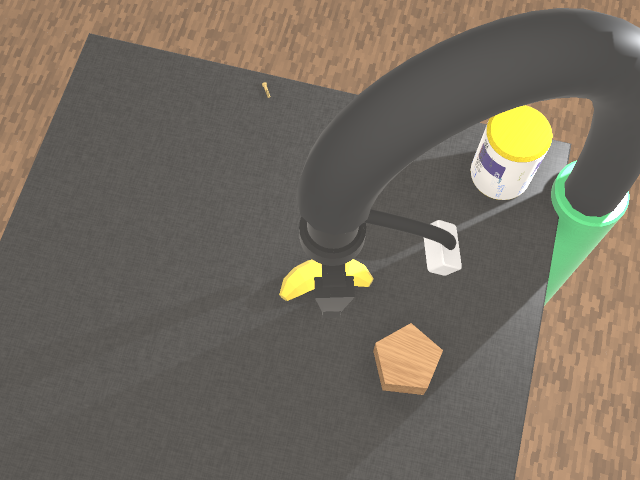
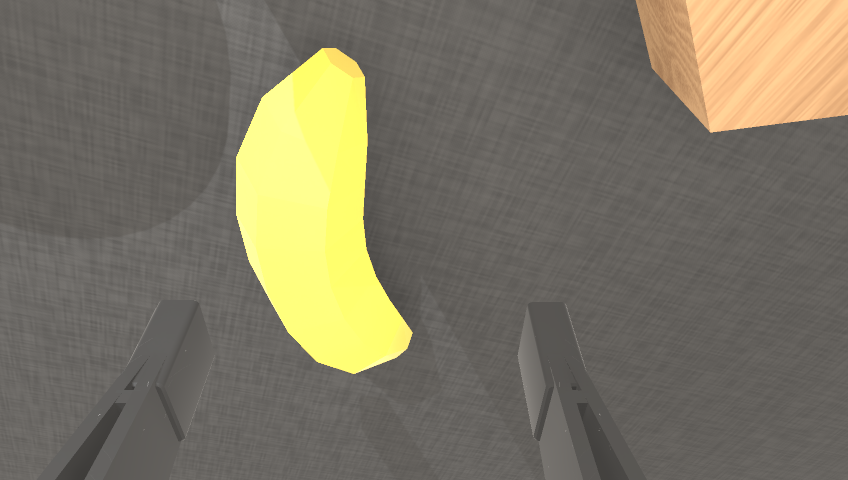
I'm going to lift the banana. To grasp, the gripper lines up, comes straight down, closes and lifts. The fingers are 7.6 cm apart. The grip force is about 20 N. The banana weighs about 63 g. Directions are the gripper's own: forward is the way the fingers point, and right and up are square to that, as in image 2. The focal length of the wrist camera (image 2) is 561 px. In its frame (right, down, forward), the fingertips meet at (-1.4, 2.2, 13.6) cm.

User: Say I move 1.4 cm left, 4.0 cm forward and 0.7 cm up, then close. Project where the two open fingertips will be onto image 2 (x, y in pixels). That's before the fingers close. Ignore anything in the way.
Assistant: (194, 208) and (457, 211)

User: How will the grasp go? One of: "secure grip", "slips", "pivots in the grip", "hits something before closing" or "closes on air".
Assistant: secure grip

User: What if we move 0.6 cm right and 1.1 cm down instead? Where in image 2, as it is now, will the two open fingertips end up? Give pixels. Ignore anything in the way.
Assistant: (241, 359) and (540, 359)

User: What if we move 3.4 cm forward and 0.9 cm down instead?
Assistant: (246, 264) and (500, 266)

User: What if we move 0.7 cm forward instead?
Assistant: (216, 308) and (517, 309)
